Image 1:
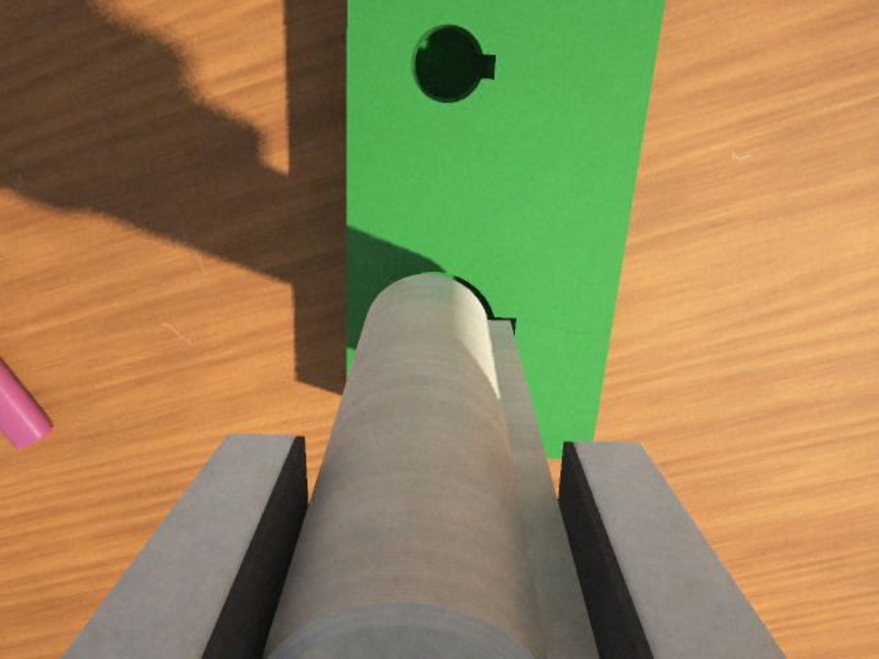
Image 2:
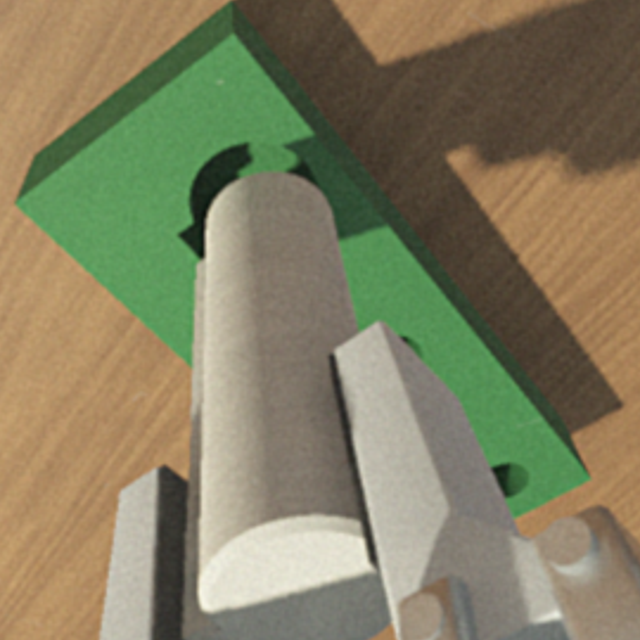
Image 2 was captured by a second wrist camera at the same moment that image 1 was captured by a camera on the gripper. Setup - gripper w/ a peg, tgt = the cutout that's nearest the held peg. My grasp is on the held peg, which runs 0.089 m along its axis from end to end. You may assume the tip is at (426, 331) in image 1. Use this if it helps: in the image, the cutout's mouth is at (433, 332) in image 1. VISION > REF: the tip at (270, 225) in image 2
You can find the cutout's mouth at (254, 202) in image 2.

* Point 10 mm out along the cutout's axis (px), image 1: (432, 350)
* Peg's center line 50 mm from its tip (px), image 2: (286, 384)
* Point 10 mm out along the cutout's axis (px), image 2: (256, 225)
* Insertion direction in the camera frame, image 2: [-0.07, -0.53, 0.84]
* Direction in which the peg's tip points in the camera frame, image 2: [-0.07, -0.53, 0.84]
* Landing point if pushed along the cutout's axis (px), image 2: (268, 208)
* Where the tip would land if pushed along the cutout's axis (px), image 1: (427, 319)

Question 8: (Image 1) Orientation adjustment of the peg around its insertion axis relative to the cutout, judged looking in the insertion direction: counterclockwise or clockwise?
clockwise

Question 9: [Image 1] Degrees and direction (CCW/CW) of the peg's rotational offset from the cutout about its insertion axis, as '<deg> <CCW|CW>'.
2 CCW

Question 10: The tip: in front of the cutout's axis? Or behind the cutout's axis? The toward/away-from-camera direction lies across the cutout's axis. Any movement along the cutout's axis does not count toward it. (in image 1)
In front

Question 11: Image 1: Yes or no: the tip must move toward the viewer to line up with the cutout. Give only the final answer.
No
